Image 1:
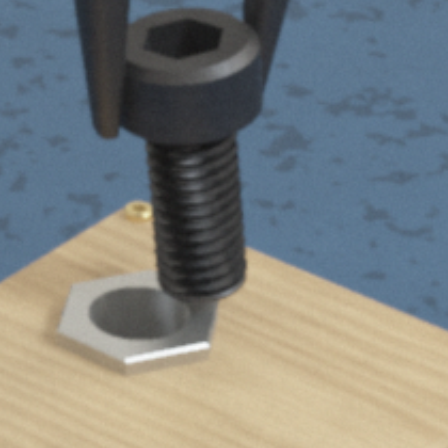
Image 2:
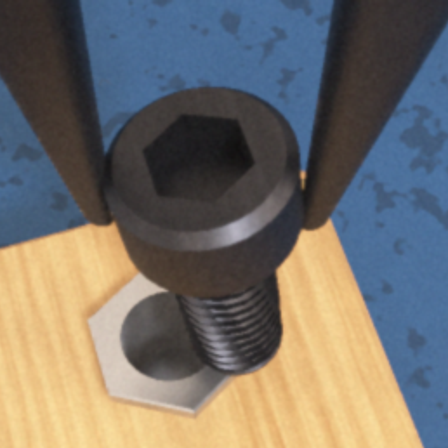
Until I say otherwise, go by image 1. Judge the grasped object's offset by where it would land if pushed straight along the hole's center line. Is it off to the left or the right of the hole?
right
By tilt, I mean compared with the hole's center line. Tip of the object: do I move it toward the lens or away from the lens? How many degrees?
Toward the lens, 1.9°
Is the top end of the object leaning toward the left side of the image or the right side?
Left side
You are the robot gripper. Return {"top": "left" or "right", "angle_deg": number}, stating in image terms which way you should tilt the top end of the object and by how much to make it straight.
{"top": "right", "angle_deg": 5.9}
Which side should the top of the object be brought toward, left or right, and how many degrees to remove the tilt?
Right, 5.9°
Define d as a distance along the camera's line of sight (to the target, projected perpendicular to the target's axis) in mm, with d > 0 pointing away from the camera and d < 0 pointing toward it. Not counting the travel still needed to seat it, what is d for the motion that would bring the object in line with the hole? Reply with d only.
-5.3
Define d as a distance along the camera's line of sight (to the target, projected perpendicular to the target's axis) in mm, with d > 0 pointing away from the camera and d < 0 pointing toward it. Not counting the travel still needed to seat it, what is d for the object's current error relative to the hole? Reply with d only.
5.3
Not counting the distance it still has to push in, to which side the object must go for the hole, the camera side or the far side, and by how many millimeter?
To the camera side, 5.3 mm.
